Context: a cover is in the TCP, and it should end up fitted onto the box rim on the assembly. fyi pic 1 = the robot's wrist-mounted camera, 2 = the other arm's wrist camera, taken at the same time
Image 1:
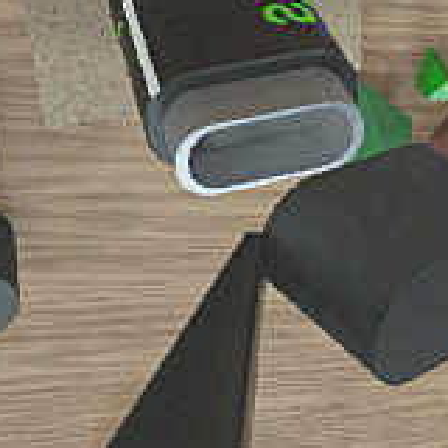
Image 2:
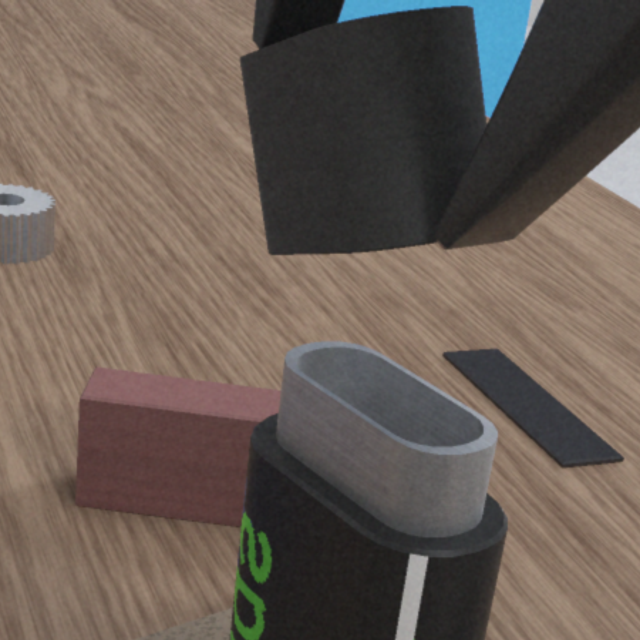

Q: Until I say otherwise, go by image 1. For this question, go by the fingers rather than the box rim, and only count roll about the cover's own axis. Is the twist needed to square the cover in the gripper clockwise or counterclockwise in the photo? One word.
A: counterclockwise
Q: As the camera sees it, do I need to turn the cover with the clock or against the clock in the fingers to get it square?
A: against
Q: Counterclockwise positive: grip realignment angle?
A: +10°
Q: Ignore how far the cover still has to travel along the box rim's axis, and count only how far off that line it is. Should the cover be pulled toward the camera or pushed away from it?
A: pulled
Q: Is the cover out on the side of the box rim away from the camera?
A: Yes
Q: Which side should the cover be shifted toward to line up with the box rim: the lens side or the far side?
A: the lens side
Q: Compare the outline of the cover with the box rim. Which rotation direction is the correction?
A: Counterclockwise
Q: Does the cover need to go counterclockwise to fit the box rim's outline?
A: Yes
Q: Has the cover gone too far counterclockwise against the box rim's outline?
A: No
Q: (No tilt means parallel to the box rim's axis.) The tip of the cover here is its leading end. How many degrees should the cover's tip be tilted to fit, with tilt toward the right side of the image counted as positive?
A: 21°
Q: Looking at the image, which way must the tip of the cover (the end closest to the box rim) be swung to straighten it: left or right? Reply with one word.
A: right
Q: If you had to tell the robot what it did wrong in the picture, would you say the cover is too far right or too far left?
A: I'd say it's too far right.
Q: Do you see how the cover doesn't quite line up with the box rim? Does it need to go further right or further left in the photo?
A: It needs to go further left.
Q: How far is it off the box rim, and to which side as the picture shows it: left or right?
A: 7.9 mm to the right
